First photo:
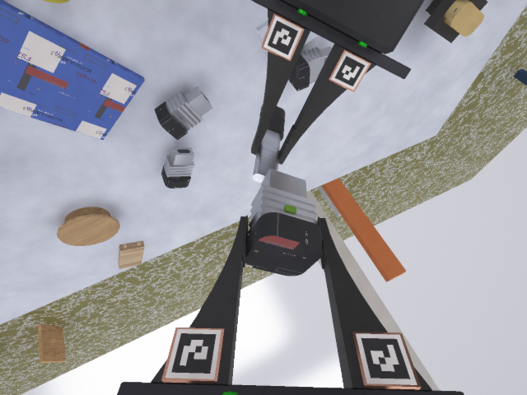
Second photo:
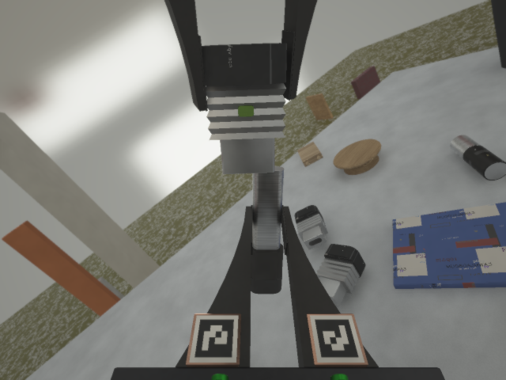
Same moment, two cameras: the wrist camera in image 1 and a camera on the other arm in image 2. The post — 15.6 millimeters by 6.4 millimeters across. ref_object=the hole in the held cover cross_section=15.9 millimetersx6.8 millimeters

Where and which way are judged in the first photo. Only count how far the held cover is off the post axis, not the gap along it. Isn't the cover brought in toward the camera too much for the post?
Yes

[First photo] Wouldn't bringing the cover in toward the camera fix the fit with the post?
No

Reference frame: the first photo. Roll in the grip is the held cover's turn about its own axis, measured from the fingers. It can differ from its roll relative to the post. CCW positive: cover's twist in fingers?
-22°

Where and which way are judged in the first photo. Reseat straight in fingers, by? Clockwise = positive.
-22°

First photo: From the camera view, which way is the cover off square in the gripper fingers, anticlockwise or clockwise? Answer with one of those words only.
clockwise

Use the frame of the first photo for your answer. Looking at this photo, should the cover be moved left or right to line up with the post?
It should be moved left.

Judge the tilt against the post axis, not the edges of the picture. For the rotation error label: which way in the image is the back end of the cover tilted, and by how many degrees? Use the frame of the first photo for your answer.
Right, 2°
